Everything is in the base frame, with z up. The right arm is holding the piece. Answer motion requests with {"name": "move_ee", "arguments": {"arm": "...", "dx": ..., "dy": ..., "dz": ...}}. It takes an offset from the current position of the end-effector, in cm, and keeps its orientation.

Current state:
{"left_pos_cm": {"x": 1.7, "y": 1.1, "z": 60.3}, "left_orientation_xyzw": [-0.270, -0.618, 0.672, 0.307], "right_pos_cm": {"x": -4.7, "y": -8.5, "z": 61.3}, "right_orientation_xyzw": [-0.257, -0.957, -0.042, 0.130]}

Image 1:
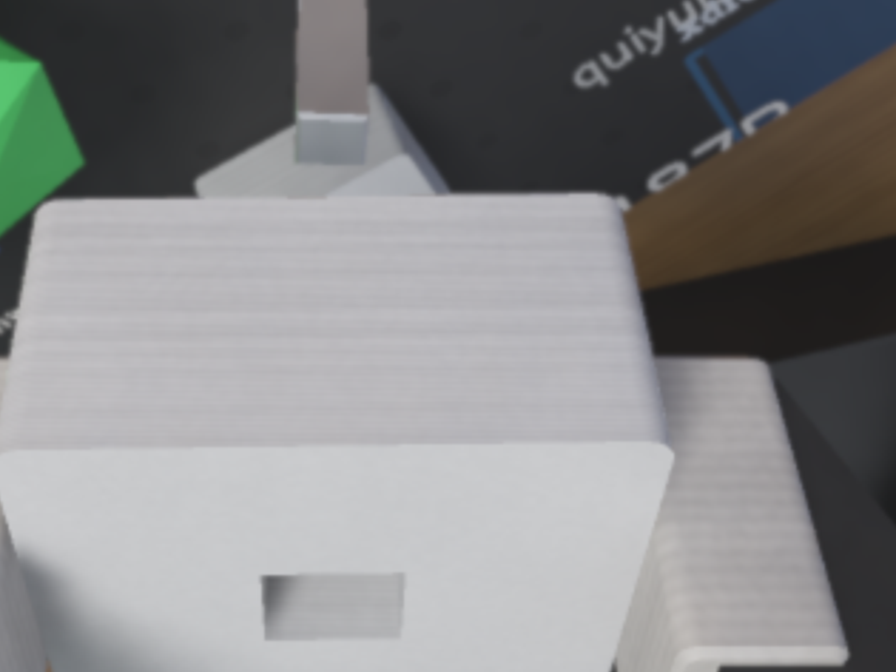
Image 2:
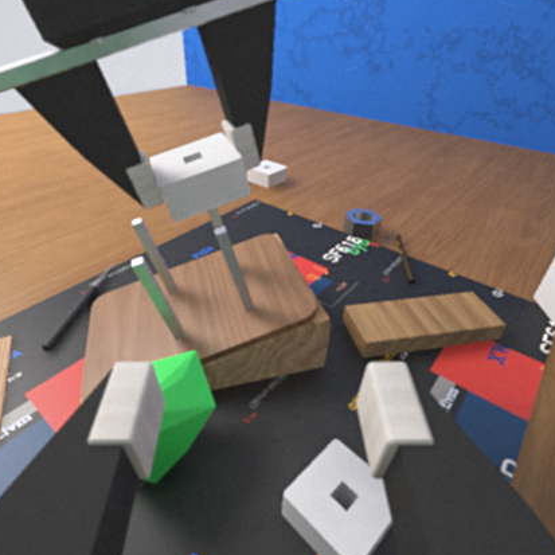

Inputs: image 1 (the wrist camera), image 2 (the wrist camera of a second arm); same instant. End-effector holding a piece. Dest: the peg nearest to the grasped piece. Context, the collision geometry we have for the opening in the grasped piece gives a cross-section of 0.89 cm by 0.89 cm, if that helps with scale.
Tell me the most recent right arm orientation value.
[-0.257, -0.957, -0.042, 0.130]

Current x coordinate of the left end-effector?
1.7
